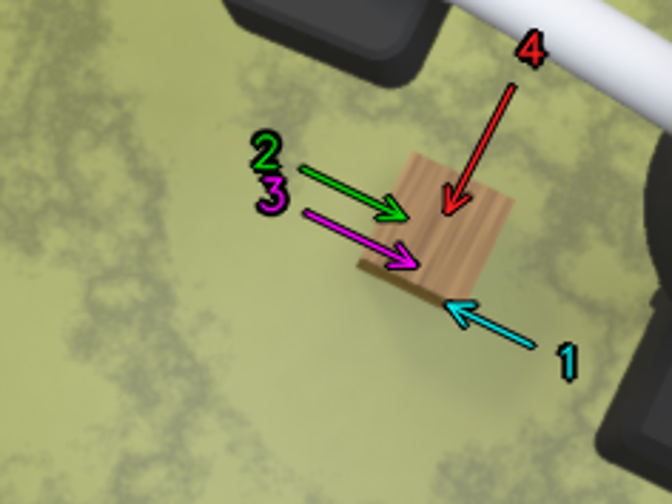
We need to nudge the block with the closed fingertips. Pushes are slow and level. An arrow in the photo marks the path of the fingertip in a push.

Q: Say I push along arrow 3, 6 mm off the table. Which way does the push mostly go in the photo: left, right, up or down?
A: right

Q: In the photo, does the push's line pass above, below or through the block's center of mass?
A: Below it

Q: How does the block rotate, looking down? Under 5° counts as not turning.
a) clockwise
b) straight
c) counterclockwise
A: c
